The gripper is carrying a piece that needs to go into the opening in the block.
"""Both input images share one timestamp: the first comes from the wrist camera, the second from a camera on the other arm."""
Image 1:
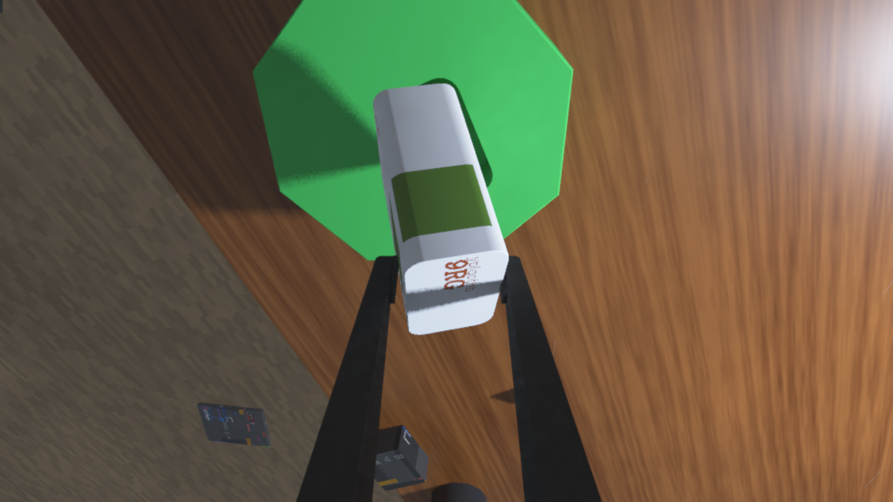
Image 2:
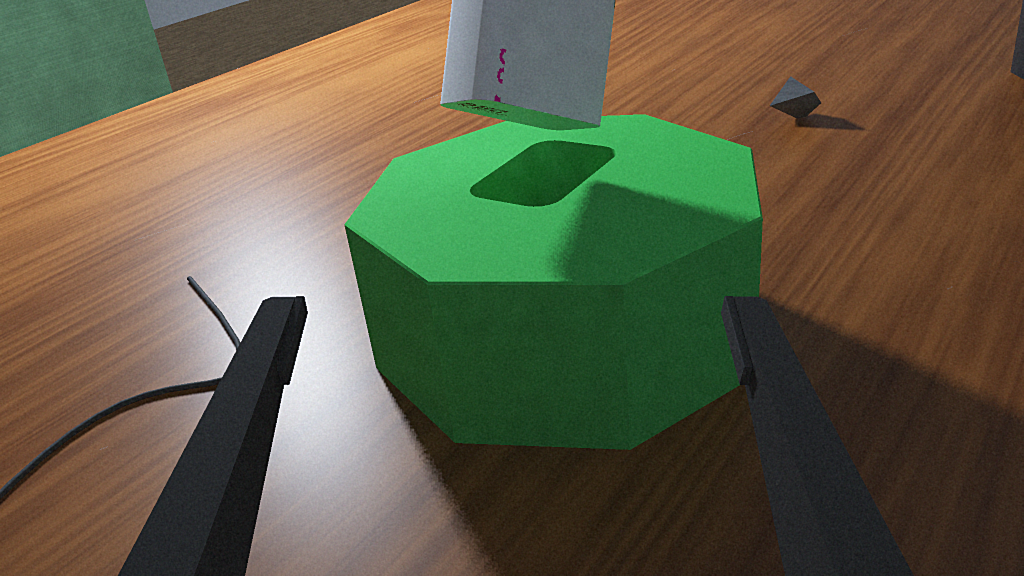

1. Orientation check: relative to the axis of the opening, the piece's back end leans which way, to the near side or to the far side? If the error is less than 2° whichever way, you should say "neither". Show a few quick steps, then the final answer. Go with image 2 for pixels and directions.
If it were straight, the piece would be seen about 71° from end-on
It's seen about 98° from end-on
Its back end leans 98 - 71 = 27° to the far side, so its leading end points to the near side
So: Far side
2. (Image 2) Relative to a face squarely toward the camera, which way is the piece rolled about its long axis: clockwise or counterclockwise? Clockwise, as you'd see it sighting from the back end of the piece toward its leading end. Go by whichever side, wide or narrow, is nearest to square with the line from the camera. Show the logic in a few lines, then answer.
Across its leading end, its midline runs from [456, 101] to [579, 129]
Square to the camera, that would run from [446, 107] to [595, 125]
So it's rolled about 33° counterclockwise
So: Counterclockwise
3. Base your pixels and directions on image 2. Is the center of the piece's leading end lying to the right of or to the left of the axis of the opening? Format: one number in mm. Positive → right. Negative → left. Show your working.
Leading end at [520, 116], opening at [544, 170]
Gap along the axis ≈ 25.3 mm
Pushed straight in, it lands at [528, 186]
Its miss has a component of 18.2 px left
Scale that way ≈ 2.84 px/mm
Offset = 18.2 / 2.84 = 6.4 mm
So: -6.4
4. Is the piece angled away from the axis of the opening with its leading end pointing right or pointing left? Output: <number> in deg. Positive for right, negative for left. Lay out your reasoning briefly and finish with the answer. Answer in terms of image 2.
Leading end at [520, 116]
30 mm back along its center line: [531, 25]
If it were straight, that would be at [511, 24]
The difference has a component of 19.8 px right
At about 3.11 px/mm, that's 19.8 / 3.11 = 6.4 mm
Its back end leans asin(6.4 / 30) = 12° that way, so its leading end points left
So: -12
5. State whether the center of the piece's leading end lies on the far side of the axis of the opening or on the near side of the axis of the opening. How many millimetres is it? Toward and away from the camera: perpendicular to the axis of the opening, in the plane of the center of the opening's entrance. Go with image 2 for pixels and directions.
Near side, 12.3 mm
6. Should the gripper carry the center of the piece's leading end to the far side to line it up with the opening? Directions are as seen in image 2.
Yes
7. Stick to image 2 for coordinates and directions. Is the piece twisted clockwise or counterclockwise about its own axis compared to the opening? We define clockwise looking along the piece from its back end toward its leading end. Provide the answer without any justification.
Clockwise
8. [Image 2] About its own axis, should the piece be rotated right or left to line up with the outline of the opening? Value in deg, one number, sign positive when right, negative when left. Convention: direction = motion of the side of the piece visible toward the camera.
24
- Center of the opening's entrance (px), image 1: [439, 146]
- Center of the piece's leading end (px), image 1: [415, 138]
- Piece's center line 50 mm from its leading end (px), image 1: [440, 242]
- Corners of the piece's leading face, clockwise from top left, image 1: [371, 90], [456, 81], [450, 176], [382, 185]
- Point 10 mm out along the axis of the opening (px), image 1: [437, 154]
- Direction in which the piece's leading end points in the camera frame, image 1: [-0.20, -0.83, 0.52]
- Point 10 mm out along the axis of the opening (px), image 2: [542, 144]
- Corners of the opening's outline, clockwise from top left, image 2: [459, 194], [541, 138], [624, 148], [548, 210]
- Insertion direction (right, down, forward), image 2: [0.10, 0.86, 0.50]
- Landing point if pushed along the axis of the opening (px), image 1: [423, 119]
